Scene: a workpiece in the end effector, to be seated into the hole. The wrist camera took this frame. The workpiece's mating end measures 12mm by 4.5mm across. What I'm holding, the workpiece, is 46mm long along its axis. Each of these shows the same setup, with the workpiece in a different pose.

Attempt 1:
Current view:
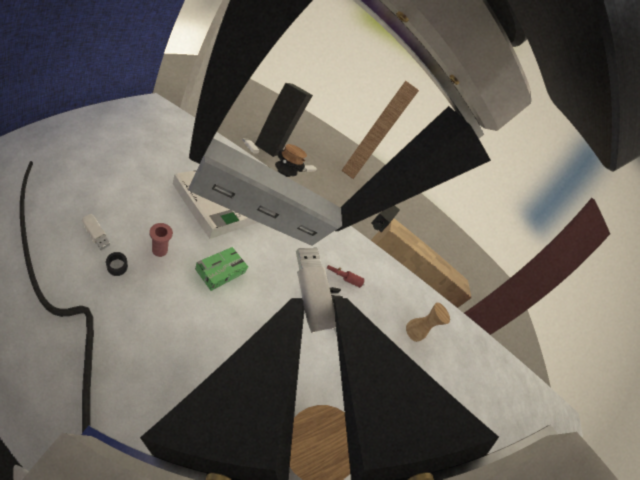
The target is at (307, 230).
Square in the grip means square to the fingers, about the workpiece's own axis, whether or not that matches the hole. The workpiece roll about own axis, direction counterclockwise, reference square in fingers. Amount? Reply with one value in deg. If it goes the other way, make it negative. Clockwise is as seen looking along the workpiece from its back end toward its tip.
-25

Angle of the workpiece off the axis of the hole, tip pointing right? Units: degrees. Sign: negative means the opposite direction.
-13

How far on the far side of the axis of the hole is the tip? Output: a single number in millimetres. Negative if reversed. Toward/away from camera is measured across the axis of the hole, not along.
0.1

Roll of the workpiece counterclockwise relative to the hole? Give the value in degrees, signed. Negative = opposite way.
16
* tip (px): (306, 249)

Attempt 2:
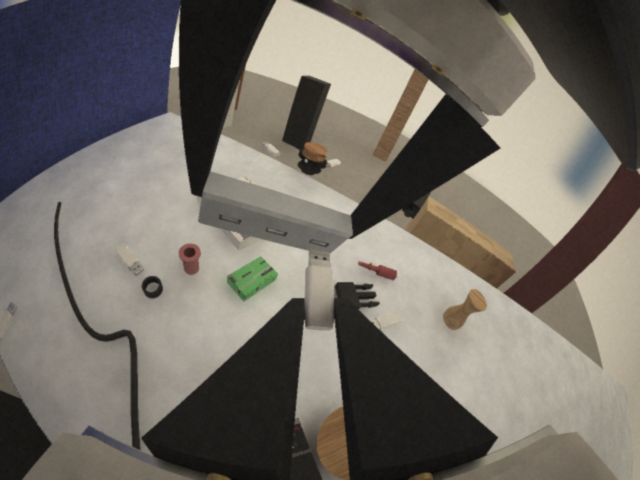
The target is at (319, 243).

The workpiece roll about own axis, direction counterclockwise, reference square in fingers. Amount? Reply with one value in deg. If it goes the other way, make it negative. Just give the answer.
-18

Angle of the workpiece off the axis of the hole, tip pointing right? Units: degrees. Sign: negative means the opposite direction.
0

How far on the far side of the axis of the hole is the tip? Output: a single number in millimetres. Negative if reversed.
0.0

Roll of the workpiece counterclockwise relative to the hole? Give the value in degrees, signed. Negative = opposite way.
10
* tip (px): (319, 251)

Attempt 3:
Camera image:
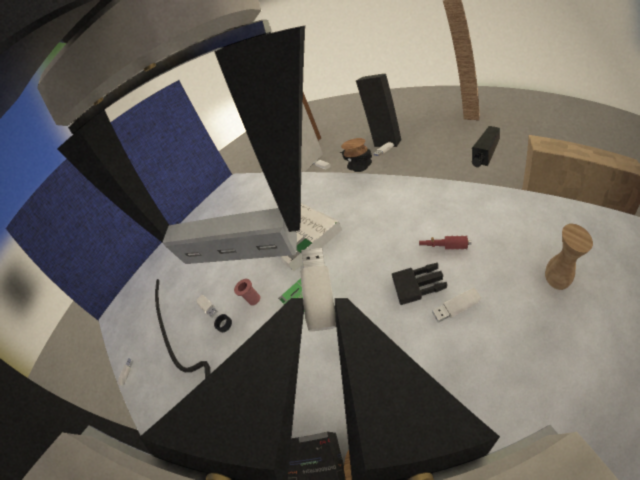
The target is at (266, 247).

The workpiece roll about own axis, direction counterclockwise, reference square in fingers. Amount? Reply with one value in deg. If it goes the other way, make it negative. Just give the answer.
0

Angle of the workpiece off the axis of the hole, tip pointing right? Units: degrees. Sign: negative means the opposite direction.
-8

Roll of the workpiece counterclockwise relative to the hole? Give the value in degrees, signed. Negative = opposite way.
-10
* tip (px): (311, 250)

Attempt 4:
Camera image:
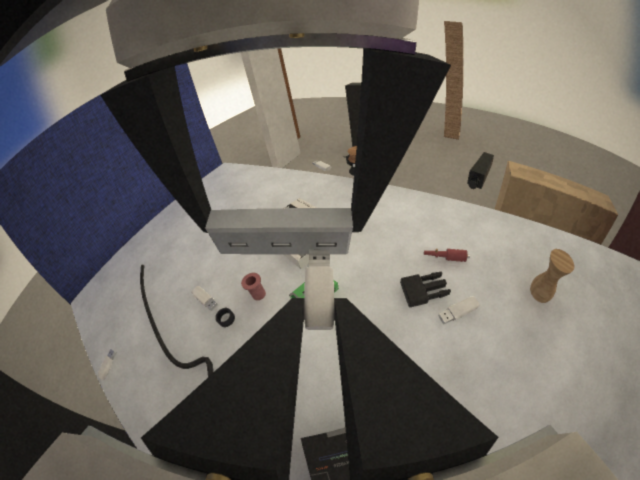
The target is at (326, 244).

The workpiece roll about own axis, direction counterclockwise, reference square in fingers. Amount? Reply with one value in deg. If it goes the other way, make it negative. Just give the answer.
-2

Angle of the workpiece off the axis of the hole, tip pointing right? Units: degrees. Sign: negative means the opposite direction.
0

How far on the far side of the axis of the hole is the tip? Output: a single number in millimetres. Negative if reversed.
0.6

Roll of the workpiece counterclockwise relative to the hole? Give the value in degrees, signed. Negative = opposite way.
-2
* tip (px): (319, 251)

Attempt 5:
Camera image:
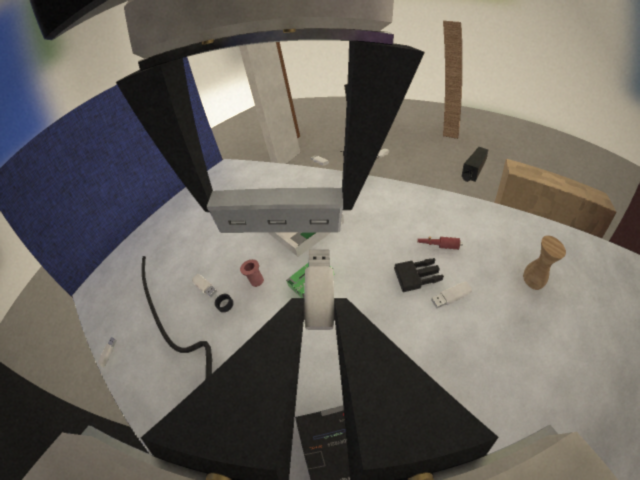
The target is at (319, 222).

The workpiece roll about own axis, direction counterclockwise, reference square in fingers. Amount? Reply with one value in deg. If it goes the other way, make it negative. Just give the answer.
0

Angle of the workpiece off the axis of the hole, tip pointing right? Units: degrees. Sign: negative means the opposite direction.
0

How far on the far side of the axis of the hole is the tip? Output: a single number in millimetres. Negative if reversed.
0.0

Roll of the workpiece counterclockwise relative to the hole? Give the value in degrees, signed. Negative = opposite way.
0
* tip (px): (319, 251)

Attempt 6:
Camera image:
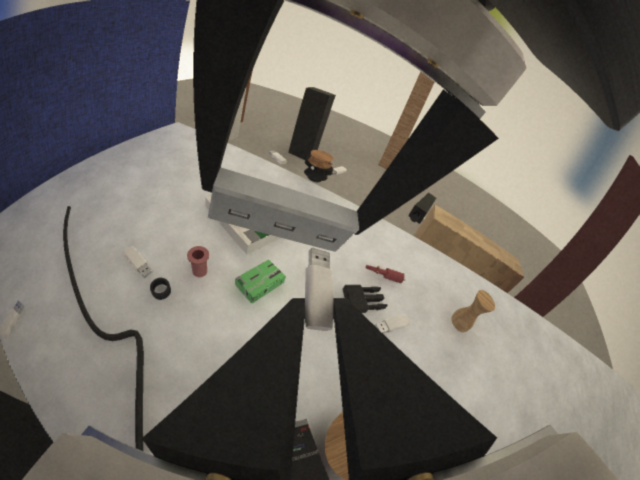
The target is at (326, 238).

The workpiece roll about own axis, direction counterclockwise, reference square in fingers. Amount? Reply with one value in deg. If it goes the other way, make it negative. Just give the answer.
-29

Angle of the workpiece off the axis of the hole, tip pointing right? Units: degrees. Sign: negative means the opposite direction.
0

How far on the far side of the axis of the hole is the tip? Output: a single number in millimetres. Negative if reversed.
-0.5

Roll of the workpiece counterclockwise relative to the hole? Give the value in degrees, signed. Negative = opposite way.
-3
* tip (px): (319, 251)

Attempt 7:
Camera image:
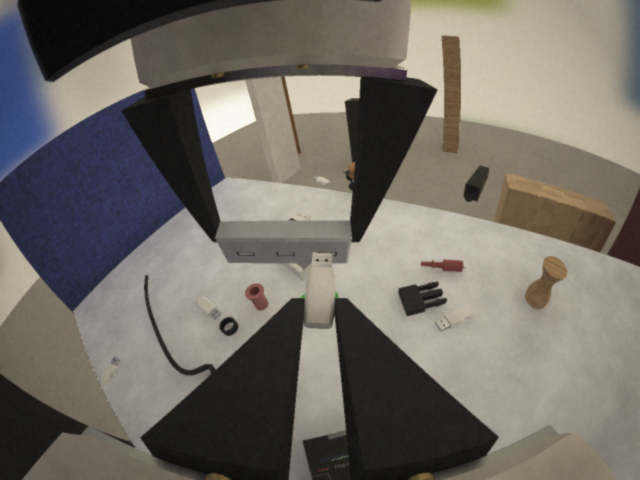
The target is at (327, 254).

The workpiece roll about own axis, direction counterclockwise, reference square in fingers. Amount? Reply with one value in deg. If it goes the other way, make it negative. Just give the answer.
0

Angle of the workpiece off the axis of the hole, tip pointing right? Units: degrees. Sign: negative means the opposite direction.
3

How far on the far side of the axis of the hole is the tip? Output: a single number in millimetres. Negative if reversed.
-8.1

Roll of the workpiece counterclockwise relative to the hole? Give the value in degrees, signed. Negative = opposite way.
0
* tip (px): (322, 255)

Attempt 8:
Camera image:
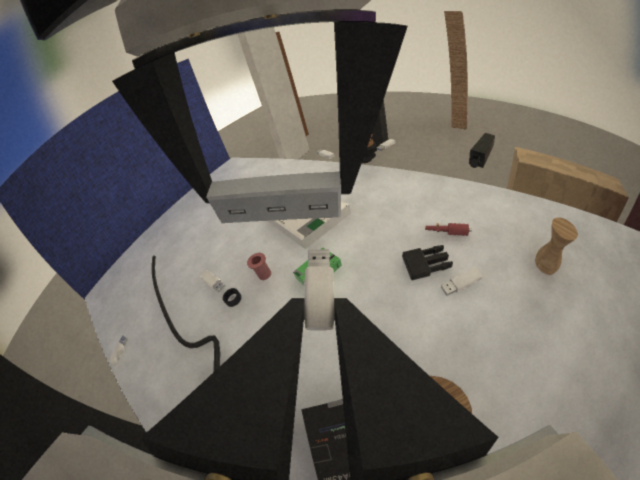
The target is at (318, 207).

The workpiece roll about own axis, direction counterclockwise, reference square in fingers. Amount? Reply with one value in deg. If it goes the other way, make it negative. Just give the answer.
2

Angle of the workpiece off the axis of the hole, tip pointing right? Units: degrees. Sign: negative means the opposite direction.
0

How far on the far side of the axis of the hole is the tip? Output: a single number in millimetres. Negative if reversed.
6.3

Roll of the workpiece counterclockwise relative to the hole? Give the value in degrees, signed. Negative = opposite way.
-2
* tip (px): (319, 251)
